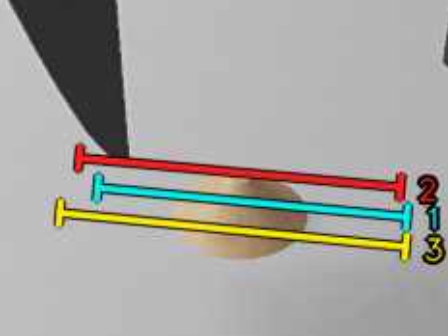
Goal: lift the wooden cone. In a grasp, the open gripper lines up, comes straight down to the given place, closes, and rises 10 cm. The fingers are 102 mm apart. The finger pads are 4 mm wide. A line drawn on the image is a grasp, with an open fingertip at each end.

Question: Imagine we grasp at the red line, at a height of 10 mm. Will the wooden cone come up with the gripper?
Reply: No.
